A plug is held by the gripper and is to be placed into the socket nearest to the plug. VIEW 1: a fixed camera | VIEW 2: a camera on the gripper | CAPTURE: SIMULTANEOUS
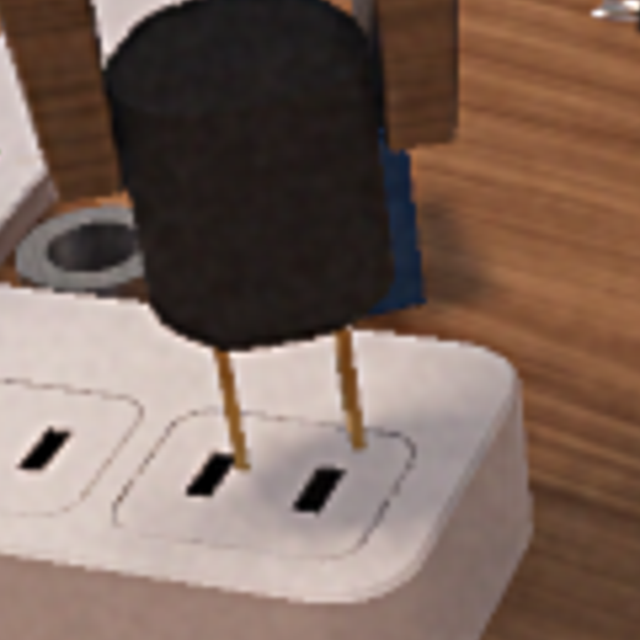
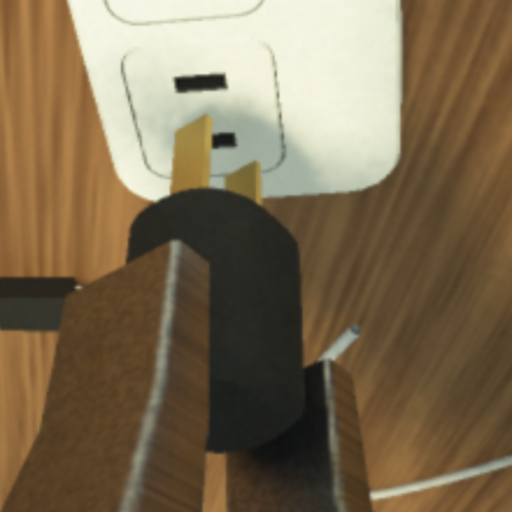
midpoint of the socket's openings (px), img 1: (264, 481)
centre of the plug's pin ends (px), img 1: (298, 447)
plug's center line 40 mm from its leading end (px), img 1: (245, 114)
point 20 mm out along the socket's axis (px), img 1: (238, 326)
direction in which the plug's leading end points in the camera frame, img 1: [0.08, 0.75, 0.66]
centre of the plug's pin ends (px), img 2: (218, 146)
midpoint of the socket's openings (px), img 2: (206, 113)
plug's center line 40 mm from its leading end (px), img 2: (210, 358)
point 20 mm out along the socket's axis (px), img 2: (200, 205)
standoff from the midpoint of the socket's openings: 4 mm
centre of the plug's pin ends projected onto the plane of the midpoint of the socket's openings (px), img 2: (219, 129)
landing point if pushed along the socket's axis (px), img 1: (302, 477)

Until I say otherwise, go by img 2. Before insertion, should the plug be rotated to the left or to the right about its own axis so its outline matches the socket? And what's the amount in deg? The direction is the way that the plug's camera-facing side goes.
right, 30.7°

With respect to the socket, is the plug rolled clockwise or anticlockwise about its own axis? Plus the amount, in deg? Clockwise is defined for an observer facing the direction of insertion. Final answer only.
anticlockwise, 30.7°

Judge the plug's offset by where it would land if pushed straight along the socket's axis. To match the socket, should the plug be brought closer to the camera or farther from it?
Closer

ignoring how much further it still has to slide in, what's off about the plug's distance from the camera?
it's too far

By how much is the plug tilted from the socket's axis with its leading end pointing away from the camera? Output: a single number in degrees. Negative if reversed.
0.1
